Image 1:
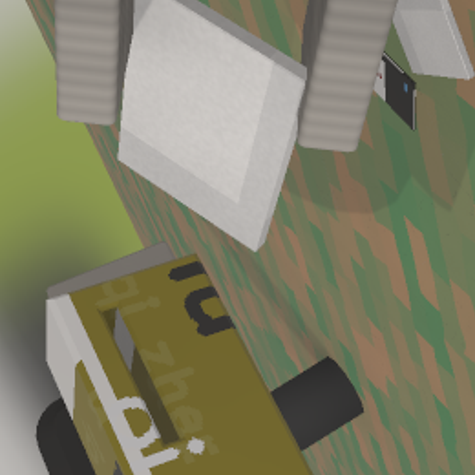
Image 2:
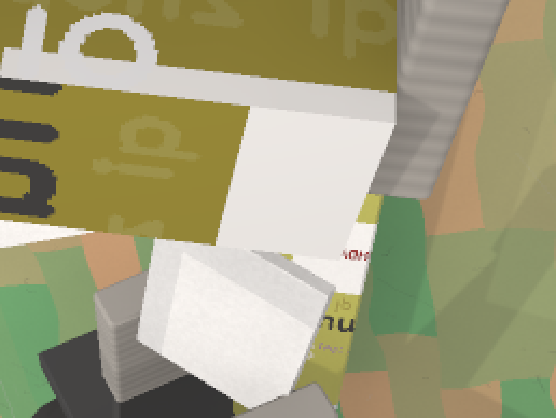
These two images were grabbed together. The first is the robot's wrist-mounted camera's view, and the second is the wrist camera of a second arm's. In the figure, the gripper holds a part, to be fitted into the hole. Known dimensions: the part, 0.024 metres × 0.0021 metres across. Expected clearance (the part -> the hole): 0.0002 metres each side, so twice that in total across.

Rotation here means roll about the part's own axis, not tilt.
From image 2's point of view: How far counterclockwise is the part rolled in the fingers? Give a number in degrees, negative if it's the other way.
31
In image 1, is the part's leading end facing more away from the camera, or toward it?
Away
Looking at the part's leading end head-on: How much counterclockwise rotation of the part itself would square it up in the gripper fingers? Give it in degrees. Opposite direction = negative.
-31
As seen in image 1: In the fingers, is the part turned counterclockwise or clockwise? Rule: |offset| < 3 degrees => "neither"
Clockwise
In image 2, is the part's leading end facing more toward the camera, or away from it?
Toward
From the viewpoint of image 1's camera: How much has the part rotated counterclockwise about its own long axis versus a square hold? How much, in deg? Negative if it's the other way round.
-31
